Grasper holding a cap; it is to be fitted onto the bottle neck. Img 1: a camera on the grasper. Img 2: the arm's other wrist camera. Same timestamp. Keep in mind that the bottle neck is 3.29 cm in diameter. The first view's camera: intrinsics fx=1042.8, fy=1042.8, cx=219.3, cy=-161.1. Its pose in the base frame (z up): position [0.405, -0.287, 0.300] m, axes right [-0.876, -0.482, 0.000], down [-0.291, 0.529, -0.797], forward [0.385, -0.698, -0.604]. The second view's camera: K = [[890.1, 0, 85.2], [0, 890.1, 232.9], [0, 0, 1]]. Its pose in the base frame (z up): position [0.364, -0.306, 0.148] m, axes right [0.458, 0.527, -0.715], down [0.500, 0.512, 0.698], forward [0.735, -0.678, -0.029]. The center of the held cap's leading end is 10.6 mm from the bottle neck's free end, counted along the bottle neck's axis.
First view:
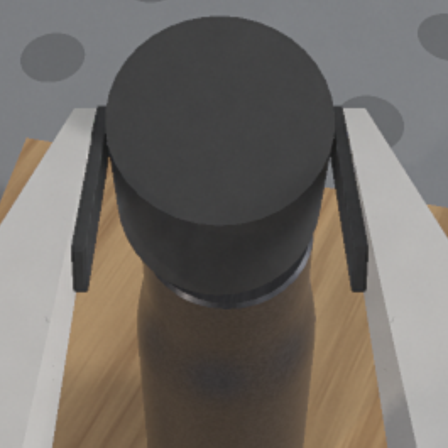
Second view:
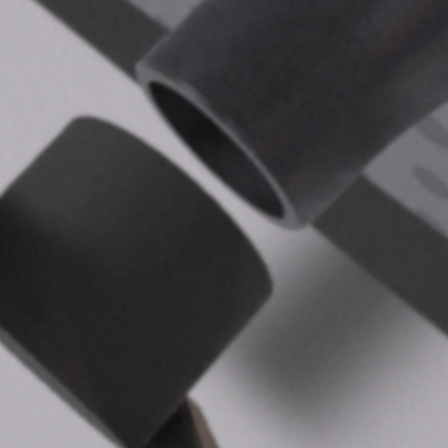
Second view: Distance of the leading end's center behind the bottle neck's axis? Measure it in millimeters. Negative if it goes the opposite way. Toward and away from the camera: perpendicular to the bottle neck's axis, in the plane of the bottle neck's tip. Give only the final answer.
0.5

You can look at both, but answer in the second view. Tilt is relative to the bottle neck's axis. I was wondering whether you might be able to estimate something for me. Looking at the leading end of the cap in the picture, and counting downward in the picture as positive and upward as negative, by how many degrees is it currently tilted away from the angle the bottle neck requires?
-3°

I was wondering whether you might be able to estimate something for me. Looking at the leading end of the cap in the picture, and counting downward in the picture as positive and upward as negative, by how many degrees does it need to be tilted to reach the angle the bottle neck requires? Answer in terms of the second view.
+3°

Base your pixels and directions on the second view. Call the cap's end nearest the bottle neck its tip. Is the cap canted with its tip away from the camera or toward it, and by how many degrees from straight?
Tip away from the camera, 9°

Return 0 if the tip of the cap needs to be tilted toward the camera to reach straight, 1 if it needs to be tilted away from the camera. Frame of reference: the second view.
0

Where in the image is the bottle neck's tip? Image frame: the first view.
[226, 223]

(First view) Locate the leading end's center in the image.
[219, 190]

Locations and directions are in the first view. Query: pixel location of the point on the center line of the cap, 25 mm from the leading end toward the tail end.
[219, 124]

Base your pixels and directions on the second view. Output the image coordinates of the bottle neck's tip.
[215, 150]

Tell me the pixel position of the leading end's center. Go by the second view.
[168, 210]

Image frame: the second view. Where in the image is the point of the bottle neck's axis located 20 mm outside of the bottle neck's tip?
[113, 249]

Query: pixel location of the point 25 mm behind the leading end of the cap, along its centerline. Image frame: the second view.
[48, 341]

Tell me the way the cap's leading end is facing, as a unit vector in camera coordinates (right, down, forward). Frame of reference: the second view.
[0.67, -0.72, 0.19]

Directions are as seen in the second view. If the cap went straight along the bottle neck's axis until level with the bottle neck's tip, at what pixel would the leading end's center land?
[221, 158]

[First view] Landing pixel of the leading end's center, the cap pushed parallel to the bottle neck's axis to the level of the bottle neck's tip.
[219, 223]

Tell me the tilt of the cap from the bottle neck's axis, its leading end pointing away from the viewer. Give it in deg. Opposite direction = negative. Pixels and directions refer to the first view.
10

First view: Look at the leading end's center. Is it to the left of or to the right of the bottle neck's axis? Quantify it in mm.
left, 1.5 mm

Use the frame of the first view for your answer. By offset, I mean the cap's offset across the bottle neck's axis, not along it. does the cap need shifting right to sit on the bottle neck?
yes
